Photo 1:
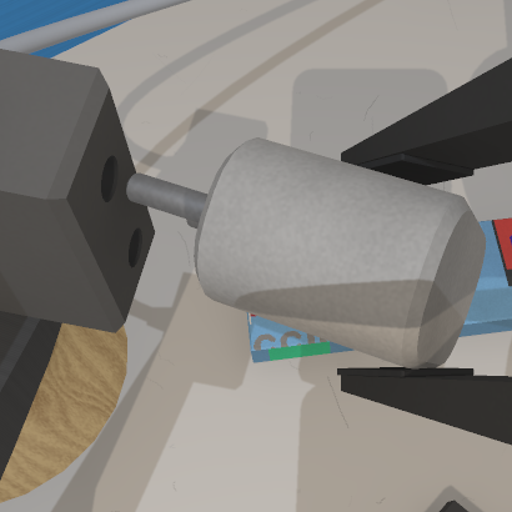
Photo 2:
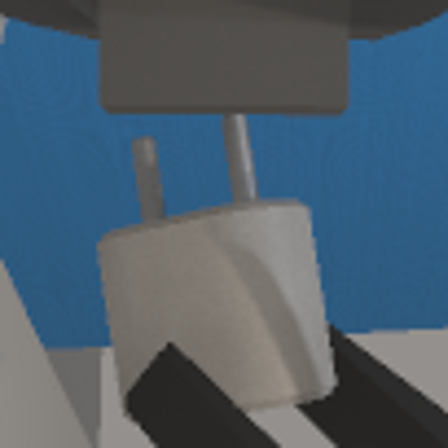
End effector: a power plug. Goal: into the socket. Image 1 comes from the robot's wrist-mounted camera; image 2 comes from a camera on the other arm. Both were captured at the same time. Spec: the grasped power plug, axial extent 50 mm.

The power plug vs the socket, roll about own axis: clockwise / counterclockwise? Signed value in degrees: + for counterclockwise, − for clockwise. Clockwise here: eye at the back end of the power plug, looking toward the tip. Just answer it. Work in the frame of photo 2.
24
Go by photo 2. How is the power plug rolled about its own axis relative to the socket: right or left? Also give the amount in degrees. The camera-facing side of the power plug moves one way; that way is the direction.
left, 24°
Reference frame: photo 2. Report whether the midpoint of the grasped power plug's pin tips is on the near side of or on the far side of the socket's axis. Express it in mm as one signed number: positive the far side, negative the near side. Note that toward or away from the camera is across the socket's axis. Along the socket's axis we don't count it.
8.5
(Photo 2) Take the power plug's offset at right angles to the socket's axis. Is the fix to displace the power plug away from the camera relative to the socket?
No
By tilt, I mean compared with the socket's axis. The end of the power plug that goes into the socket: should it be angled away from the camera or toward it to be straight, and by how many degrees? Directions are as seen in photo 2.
Toward the camera, 14°
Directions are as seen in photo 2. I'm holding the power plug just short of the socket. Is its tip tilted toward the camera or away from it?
Away from the camera.
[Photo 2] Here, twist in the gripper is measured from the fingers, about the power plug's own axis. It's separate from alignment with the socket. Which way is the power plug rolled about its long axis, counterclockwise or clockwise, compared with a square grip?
clockwise
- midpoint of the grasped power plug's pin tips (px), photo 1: [164, 200]
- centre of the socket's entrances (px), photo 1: [123, 215]
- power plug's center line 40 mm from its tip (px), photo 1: [393, 274]
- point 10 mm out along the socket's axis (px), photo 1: [189, 228]
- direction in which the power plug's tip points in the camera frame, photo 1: [-0.92, -0.32, 0.25]
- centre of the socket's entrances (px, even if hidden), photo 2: [219, 111]
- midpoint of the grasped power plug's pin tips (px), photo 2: [186, 126]
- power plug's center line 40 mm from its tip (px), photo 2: [220, 353]
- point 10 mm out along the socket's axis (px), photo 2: [218, 171]
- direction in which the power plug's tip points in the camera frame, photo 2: [-0.16, -0.99, 0.03]
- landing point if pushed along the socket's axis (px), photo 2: [186, 109]
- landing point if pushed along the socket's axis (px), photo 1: [145, 197]
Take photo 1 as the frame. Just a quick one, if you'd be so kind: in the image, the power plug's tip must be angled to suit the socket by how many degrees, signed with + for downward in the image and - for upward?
+6°
